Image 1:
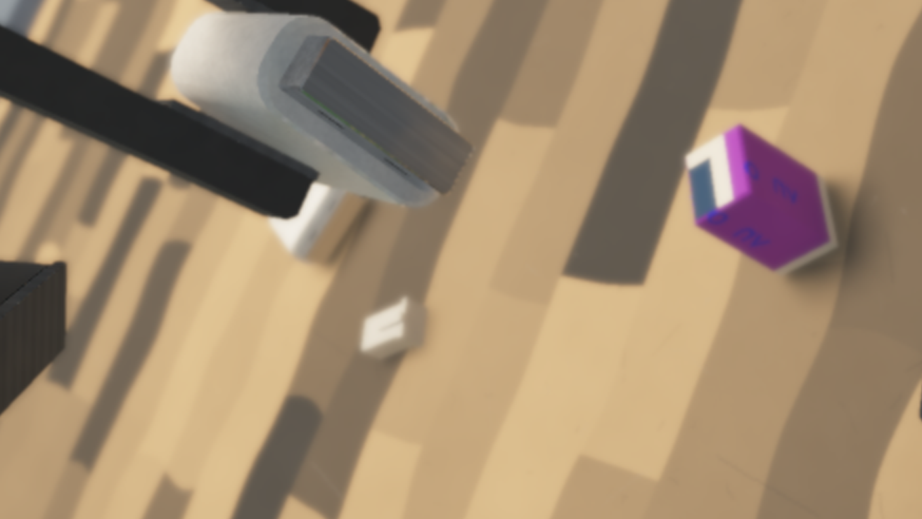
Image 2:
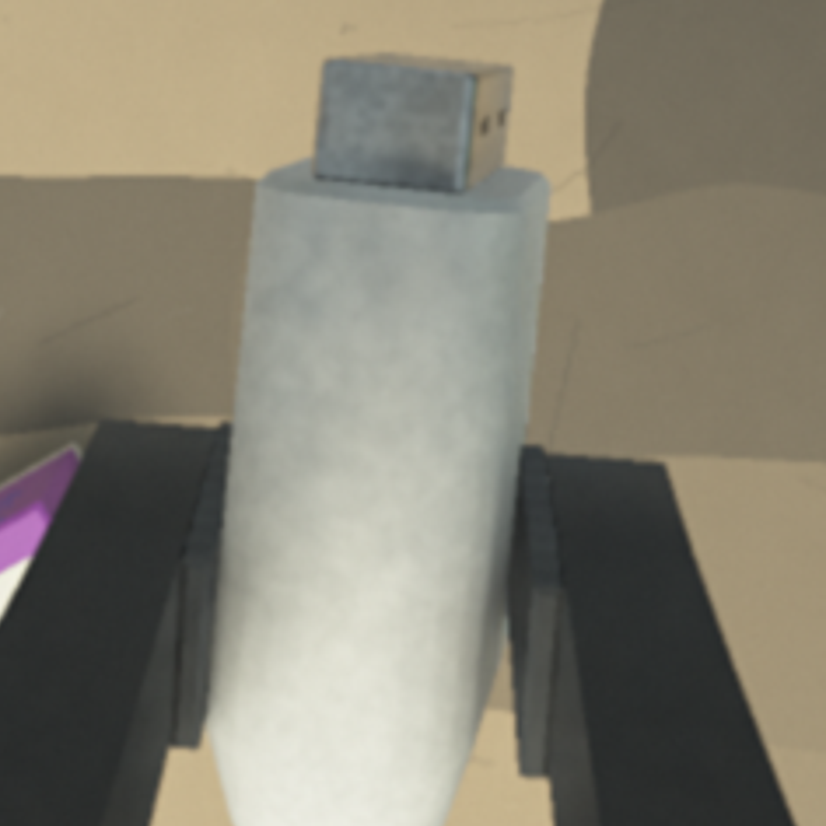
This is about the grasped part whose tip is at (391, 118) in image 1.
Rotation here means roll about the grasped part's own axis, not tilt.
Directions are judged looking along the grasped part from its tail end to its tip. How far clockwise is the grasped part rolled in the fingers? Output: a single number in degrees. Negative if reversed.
-6
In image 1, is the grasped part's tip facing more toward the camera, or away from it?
Toward
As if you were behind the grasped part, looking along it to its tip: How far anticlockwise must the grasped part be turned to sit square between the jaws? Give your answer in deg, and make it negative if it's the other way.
-6
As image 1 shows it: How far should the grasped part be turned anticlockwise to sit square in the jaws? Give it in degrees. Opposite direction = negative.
6
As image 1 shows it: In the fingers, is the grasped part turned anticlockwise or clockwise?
Clockwise
